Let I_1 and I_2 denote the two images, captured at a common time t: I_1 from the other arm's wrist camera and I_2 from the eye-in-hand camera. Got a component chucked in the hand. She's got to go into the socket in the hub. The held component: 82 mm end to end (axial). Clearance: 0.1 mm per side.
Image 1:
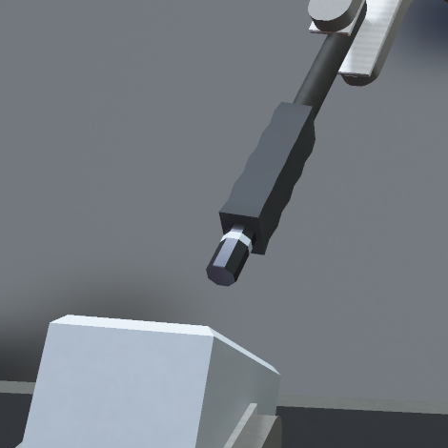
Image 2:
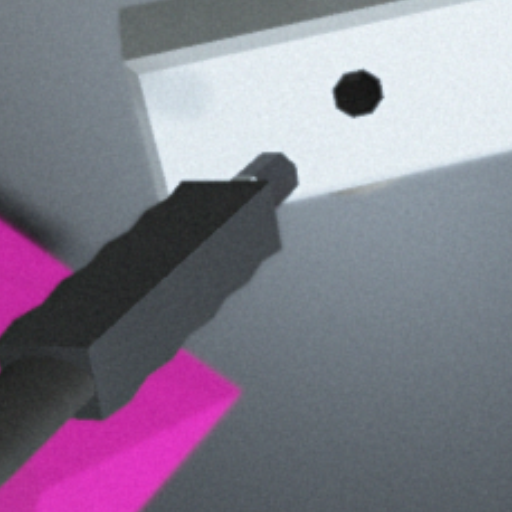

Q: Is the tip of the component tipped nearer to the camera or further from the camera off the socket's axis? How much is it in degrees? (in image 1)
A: nearer, 27°
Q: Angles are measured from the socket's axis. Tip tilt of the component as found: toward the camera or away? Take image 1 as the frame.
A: As found, the tip is tilted 27° toward the camera.
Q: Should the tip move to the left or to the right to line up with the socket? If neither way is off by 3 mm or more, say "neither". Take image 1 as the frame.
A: neither
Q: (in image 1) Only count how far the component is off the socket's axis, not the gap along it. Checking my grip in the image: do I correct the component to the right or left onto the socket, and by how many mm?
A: Left, 1.7 mm
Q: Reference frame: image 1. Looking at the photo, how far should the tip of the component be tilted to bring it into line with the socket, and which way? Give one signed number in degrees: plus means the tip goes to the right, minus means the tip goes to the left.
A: 13°
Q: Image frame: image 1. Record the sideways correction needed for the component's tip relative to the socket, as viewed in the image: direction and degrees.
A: Right, 13°
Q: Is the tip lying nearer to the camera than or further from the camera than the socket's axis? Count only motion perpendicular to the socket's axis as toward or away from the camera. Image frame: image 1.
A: further
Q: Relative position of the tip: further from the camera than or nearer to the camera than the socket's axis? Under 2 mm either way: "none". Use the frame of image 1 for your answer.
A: further
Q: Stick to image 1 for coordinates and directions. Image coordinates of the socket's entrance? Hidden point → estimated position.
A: (195, 345)
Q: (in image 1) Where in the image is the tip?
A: (220, 276)
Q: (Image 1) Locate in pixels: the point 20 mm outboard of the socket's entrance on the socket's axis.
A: (220, 201)
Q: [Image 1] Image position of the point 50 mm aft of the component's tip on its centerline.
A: (316, 86)
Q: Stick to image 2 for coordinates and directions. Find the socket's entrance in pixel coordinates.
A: (358, 93)
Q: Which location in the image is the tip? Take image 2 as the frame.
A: (276, 173)
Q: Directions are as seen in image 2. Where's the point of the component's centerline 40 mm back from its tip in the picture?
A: (38, 391)
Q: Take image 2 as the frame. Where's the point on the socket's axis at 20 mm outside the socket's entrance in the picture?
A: (392, 180)
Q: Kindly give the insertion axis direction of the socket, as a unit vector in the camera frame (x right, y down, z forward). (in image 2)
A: [-0.20, -0.42, 0.89]
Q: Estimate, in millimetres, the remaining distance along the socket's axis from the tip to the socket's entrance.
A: 11.3 mm
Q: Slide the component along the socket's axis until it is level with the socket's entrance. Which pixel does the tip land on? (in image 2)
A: (263, 124)
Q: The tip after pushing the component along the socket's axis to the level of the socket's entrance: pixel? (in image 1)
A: (207, 354)
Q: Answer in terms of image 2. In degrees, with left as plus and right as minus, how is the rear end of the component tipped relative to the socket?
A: +28°
